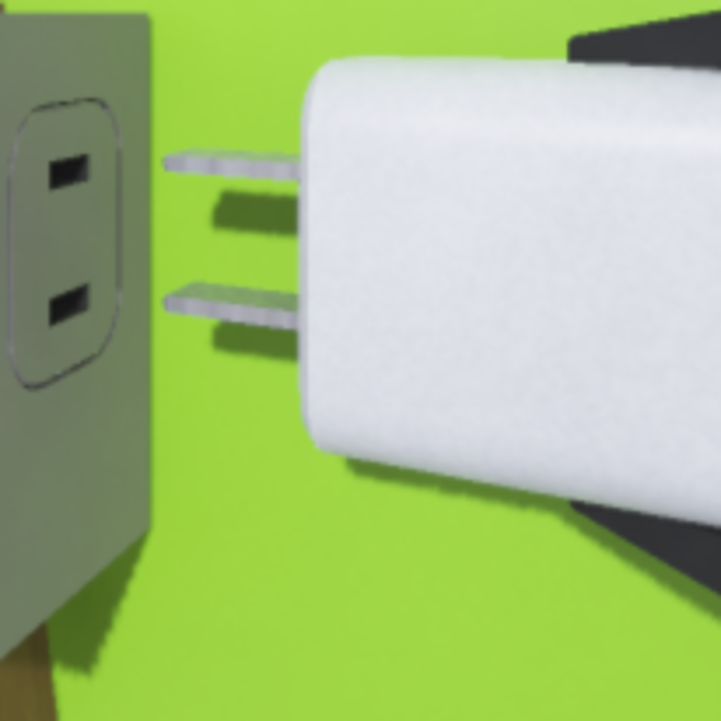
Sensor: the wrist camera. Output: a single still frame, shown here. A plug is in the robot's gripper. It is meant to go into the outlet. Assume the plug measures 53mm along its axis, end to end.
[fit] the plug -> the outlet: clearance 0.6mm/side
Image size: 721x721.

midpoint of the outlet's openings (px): (69, 238)
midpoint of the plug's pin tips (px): (176, 227)
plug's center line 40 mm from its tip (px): (651, 273)
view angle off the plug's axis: 65°
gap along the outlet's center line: 10 mm
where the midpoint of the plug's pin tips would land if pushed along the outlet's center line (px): (81, 217)
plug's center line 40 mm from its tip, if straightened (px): (651, 275)
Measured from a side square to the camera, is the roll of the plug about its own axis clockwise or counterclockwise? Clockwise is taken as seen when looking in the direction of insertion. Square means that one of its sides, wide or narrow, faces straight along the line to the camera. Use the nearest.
counterclockwise
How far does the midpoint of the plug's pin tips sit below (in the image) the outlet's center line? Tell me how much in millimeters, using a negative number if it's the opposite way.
-2
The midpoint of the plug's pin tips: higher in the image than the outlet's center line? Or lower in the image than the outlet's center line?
higher
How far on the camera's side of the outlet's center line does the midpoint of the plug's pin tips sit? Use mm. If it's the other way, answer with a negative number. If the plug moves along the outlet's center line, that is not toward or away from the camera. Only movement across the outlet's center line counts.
-2
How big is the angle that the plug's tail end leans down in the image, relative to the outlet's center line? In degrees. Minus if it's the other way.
0
